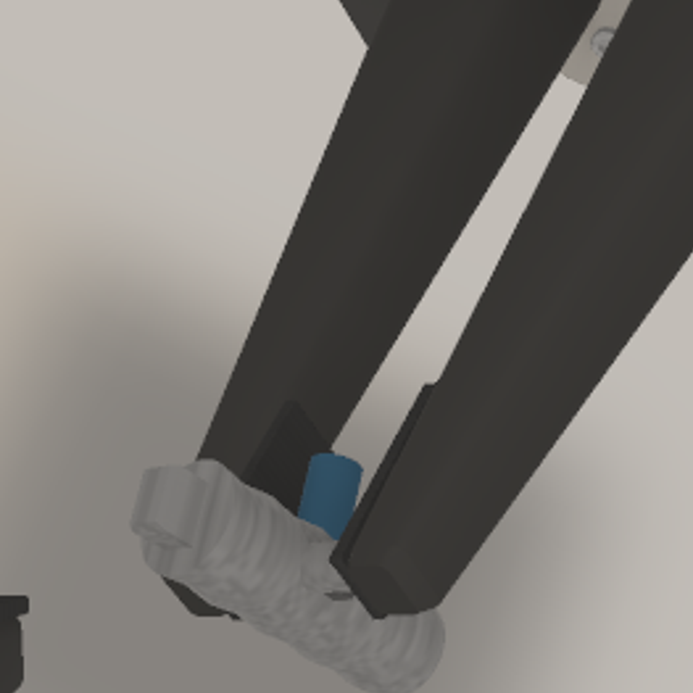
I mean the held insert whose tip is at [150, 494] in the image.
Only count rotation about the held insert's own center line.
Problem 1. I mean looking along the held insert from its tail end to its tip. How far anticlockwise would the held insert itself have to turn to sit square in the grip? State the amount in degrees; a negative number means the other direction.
2
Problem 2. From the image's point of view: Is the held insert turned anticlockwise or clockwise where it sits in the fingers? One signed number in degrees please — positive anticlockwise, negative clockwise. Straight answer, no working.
2
